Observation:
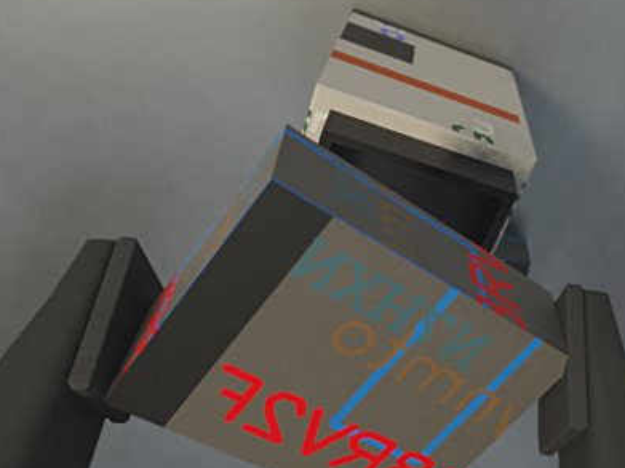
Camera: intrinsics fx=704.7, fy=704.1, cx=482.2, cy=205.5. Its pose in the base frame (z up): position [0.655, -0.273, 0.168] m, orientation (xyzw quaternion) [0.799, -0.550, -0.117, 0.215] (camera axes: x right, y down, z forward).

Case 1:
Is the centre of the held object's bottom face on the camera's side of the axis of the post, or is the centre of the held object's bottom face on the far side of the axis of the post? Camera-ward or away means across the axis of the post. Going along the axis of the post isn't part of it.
camera's side

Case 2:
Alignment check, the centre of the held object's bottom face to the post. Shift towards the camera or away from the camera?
away

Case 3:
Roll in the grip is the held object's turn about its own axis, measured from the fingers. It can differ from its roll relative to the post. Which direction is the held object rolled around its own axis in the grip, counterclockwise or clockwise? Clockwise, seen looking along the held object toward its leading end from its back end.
clockwise

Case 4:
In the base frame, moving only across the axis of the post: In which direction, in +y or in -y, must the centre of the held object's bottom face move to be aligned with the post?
-y

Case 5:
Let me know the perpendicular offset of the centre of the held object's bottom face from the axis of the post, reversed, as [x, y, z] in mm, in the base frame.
[-5.1, -5.7, 0.0]

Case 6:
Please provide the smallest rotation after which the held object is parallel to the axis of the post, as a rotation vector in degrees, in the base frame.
[-5, -1, 0]

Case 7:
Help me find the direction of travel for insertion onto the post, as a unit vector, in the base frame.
[0.00, 0.00, -1.00]

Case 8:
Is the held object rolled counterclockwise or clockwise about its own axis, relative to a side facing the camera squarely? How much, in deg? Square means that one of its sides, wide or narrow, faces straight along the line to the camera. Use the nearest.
clockwise, 32.8°

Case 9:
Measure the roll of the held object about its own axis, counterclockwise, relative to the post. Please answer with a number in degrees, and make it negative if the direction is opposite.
-18.2

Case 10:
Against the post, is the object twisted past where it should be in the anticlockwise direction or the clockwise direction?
clockwise

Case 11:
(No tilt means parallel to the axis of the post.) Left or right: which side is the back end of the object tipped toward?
Right

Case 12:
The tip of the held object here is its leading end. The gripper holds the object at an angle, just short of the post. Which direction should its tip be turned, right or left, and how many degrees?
Right, 4.9 degrees
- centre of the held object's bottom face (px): [352, 305]
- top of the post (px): [397, 229]
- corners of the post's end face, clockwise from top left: [322, 129], [518, 194], [462, 314], [280, 262]
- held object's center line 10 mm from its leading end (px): [350, 359]
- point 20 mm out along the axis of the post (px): [389, 299]
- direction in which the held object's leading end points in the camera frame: [-0.13, -0.48, 0.87]
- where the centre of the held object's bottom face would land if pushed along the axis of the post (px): [373, 193]
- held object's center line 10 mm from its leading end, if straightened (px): [342, 358]
